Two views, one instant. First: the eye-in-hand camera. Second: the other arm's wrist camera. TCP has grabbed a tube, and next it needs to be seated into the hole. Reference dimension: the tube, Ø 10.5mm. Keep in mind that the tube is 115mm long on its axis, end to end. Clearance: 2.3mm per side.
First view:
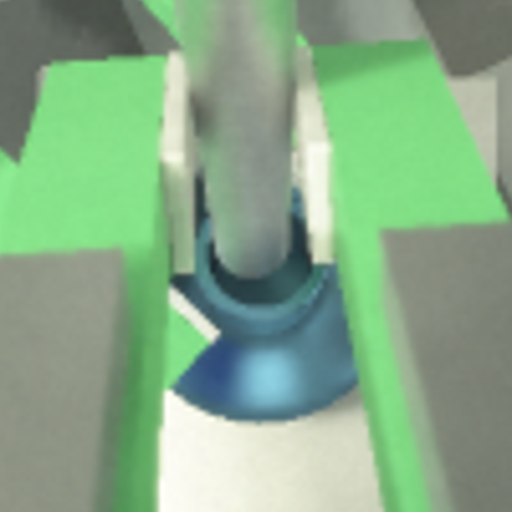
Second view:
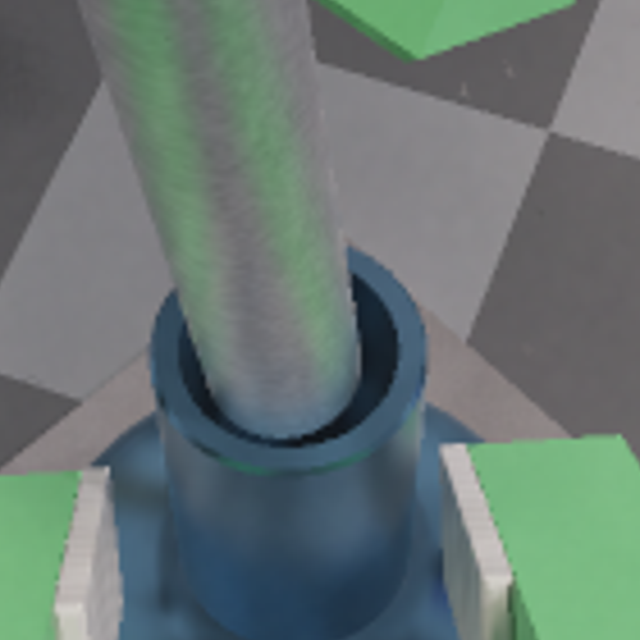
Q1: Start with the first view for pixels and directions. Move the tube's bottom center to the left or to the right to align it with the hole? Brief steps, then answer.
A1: Bottom at [251, 242], hole at [260, 254]
Gap along the axis ≈ 1.4 mm
Pushed straight in, it lands at [252, 243]
Its miss has a component of 8.8 px to the left
Scale that way ≈ 7.08 px/mm
Offset = 8.8 / 7.08 = 1.2 mm
Answer: right
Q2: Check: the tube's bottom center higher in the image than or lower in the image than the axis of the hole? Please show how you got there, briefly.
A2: Bottom at [251, 242], hole at [260, 254]
Gap along the axis ≈ 1.4 mm
Pushed straight in, it lands at [252, 243]
Its miss has a component of 11.5 px toward the top of the picture
Scale that way ≈ 6.98 px/mm
Offset = 11.5 / 6.98 = 1.6 mm
Answer: higher
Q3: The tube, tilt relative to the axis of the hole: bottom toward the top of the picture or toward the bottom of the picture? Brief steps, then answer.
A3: Bottom at [251, 242]
50 mm back along its center line: [244, 133]
If it were straight, that would be at [248, 188]
The difference has a component of 55.0 px toward the top of the picture
At about 9.01 px/mm, that's 55.0 / 9.01 = 6.1 mm
Its tail end leans asin(6.1 / 50) = 7° that way, so its bottom points toward the bottom of the picture
Answer: down
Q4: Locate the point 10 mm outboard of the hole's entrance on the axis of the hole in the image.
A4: [260, 246]
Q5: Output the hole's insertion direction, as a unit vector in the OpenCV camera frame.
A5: [-0.01, 0.18, 0.98]
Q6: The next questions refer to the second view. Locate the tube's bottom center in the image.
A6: [283, 365]
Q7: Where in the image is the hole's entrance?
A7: [288, 349]
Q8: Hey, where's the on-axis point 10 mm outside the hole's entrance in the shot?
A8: [285, 269]
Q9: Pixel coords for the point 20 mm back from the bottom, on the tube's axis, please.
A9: [248, 220]
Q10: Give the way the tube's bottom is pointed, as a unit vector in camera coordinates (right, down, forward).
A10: [0.08, 0.31, 0.95]
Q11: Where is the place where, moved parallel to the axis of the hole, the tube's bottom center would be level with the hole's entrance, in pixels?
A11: [284, 375]
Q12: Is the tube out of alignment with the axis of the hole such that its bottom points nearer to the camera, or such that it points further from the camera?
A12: further
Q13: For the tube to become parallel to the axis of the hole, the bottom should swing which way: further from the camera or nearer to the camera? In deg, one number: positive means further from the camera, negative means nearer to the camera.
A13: -5
